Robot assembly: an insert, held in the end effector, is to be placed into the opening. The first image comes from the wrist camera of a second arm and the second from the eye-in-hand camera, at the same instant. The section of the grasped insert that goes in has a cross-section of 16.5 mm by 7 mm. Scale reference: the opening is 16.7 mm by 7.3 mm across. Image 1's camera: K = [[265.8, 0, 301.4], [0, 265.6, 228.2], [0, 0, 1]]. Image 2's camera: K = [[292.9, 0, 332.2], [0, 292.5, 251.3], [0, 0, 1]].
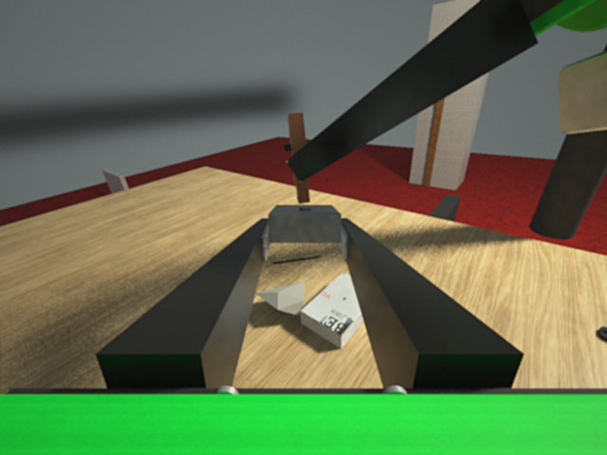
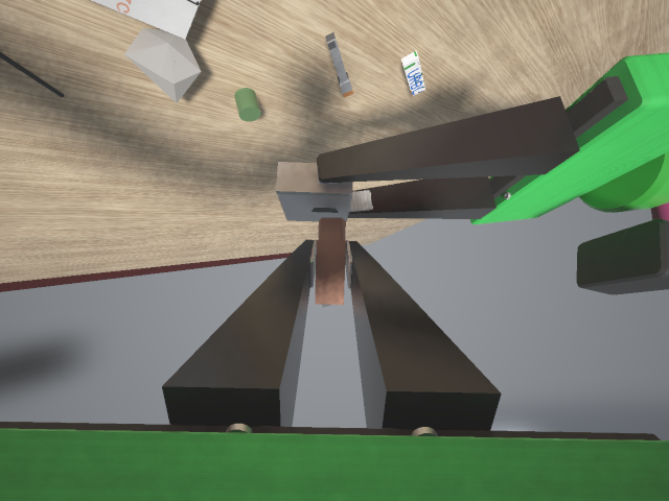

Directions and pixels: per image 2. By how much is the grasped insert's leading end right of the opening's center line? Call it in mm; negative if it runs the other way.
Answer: 4
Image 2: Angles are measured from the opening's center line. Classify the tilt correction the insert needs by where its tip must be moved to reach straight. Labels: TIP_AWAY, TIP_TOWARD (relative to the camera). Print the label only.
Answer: TIP_AWAY
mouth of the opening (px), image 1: [305, 209]
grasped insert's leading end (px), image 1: [303, 201]
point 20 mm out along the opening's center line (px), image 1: [305, 177]
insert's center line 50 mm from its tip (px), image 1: [295, 116]
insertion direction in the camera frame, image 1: [0.00, 0.98, 0.20]
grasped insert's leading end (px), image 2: [331, 219]
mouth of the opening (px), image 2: [324, 210]
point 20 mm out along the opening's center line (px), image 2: [323, 242]
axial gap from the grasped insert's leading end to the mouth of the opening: 5 mm
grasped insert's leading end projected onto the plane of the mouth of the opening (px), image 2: [332, 210]
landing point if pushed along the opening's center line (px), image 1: [303, 210]
